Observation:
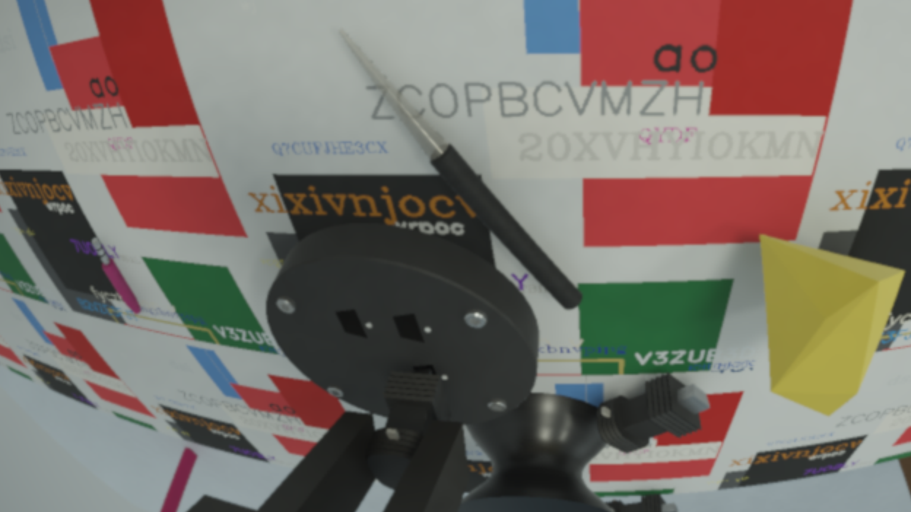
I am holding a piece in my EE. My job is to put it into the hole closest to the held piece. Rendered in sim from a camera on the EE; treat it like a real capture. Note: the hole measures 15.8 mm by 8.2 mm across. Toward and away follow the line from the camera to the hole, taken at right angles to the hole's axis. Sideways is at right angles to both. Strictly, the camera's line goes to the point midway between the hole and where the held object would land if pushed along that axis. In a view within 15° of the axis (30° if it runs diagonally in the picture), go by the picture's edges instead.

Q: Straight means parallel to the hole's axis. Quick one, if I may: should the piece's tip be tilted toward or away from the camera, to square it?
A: Toward

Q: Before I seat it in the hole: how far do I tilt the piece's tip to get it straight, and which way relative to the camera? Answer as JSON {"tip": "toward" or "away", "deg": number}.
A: {"tip": "toward", "deg": 8}

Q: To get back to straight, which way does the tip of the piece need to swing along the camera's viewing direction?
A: Toward the camera

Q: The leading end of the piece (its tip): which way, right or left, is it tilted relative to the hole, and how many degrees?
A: Right, 3°

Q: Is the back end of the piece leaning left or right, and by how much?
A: Left, 3°

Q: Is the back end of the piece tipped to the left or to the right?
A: left
